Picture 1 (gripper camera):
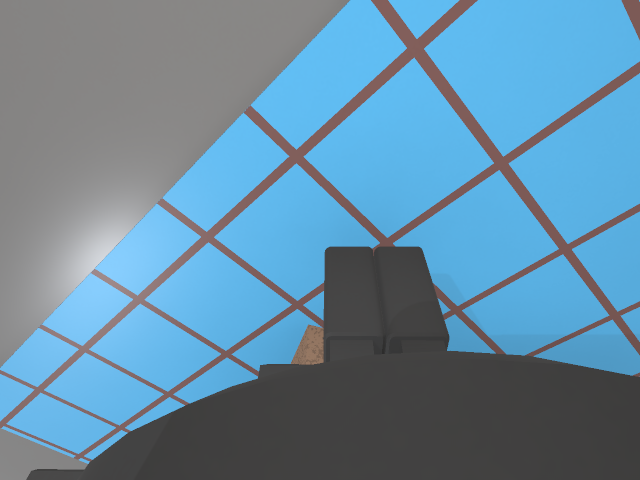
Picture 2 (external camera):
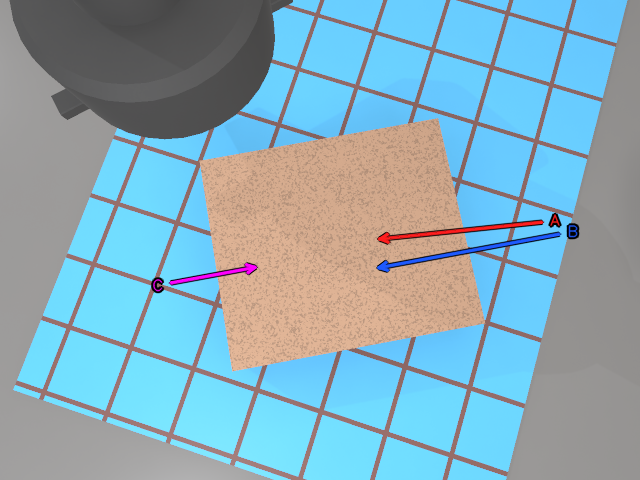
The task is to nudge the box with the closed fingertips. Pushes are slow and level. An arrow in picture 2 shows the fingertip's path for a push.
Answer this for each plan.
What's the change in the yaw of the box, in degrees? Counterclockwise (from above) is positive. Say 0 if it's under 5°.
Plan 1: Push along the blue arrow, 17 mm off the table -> -10
